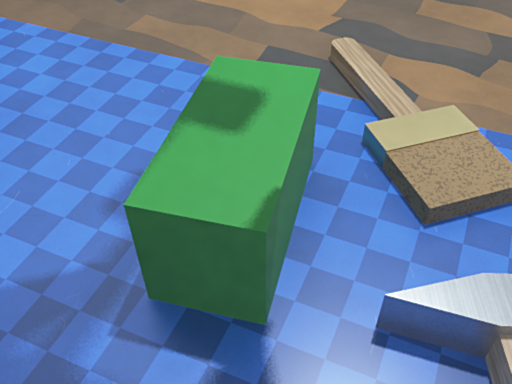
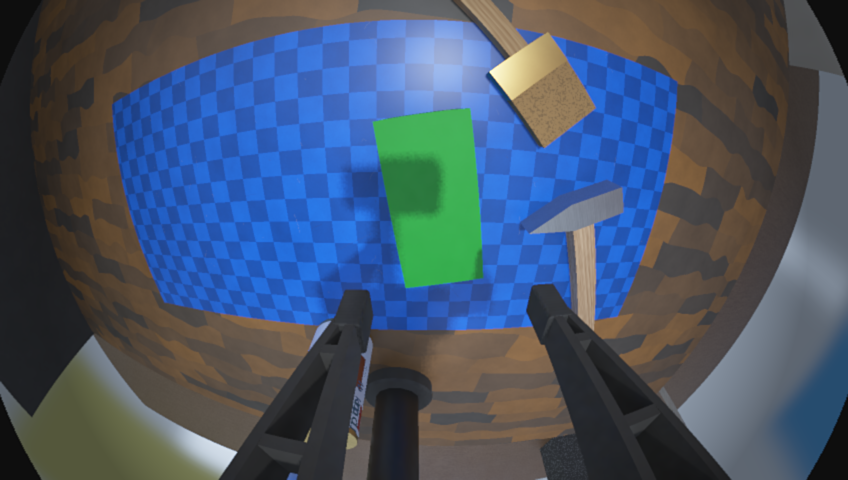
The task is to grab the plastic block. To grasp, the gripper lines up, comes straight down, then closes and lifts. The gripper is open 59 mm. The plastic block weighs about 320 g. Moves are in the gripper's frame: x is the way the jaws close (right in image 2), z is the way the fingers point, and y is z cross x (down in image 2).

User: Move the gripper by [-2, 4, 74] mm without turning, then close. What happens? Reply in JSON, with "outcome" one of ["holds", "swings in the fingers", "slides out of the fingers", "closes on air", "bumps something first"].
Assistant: {"outcome": "closes on air"}

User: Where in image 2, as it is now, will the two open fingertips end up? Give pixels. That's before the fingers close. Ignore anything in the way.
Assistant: [387, 229] and [484, 228]

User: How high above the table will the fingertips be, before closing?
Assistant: 62 mm

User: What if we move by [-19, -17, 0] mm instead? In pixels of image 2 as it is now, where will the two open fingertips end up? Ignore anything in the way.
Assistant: [314, 265] and [484, 262]

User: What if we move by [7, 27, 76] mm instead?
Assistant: [404, 260] and [494, 258]
